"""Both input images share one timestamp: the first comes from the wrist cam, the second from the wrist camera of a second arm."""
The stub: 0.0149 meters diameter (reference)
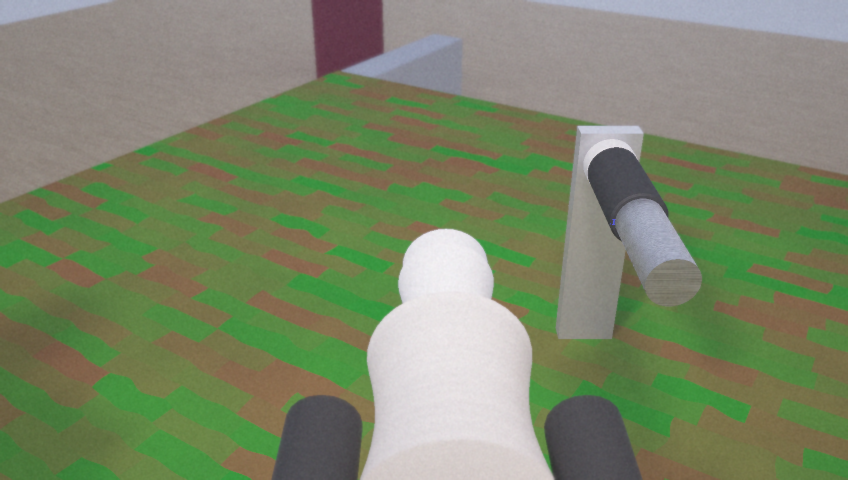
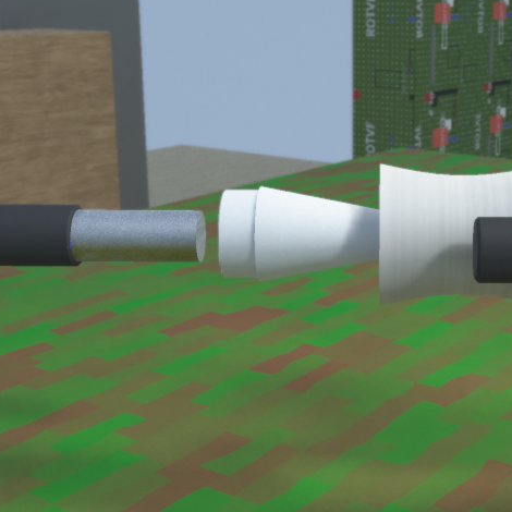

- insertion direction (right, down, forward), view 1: [0.00, -0.49, 0.87]
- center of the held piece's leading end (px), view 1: (445, 265)

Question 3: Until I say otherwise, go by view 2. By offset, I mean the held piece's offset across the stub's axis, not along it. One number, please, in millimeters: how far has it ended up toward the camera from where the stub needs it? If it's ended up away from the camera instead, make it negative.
+62.9 mm

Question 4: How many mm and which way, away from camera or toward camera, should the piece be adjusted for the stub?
62.9 mm away from the camera.
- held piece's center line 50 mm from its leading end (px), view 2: (447, 235)
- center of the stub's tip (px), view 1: (673, 283)
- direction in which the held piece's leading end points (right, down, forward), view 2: [-1.00, -0.01, 0.01]
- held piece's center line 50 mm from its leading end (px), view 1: (452, 415)
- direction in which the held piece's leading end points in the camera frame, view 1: [0.00, -0.49, 0.87]
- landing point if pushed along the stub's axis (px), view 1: (443, 229)
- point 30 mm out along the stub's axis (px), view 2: (305, 237)

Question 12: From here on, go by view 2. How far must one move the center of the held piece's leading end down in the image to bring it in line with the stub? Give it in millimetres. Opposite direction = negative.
0.7

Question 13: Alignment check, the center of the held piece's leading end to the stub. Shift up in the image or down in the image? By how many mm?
down, 0.7 mm
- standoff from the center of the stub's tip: 17.4 mm
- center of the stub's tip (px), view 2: (200, 236)
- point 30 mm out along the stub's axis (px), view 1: (711, 354)
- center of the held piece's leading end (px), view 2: (225, 233)
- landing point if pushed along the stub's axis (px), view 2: (147, 233)
